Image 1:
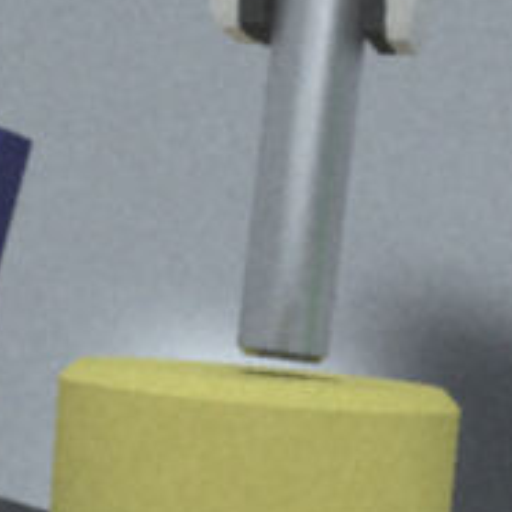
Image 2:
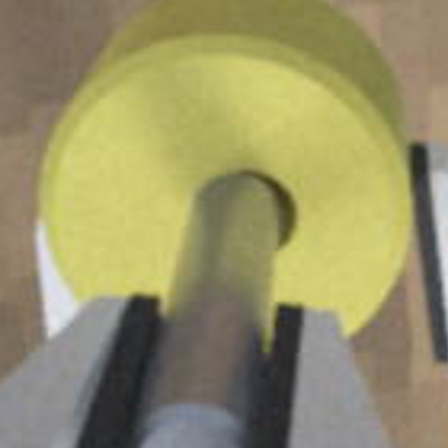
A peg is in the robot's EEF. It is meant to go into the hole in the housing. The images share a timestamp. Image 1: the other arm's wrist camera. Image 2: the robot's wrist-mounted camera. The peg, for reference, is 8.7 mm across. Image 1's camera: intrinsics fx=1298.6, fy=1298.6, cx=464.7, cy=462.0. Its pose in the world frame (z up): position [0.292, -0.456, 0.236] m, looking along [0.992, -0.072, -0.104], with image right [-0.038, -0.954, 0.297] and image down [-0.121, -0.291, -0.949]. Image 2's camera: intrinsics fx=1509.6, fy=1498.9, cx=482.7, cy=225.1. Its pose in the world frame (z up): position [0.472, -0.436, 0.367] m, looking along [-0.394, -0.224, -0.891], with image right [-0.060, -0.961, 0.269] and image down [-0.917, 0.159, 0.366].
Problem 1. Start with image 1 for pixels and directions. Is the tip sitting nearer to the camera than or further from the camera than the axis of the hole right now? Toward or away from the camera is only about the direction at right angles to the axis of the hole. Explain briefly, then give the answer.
Image 1: tip at (281, 359), hole at (289, 375)
Image 2: tip at (235, 211), hole at (248, 216)
Let g be the gap along the axis, d the offset away from image 1's camera, and s the offset to the right in image 1
s ≈ -0.9 mm
In image 1 it looks 1.4 mm out along the axis: 1.0 g + 0.05 d = 1.4
In image 2 it looks -0.2 mm out along the axis: 0.38 g - 0.85 d - 0.36 s = -0.2
Solving: g = 1.3 mm, d = 1.2 mm
Answer: further

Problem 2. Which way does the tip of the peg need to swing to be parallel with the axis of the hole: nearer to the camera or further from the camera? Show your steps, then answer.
If it were straight, the peg would be seen about 88° from end-on
It's seen about 90° from end-on
Its tail end leans 90 - 88 = 2° further from the camera, so its tip points nearer to the camera
Answer: further

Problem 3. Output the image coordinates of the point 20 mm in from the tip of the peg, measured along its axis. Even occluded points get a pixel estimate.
(306, 147)

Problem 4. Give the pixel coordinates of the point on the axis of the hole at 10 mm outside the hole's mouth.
(298, 268)

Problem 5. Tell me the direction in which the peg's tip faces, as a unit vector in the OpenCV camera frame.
[-0.12, 0.99, 0.07]

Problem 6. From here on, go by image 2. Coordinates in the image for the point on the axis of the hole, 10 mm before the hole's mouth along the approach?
(240, 255)

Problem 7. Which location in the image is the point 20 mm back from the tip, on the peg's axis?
(222, 288)

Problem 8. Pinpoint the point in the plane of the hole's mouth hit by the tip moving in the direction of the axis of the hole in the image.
(237, 206)

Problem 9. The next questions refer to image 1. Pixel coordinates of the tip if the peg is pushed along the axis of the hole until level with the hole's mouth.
(280, 374)

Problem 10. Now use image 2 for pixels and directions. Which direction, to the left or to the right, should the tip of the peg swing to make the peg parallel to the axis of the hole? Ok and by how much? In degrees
1° right
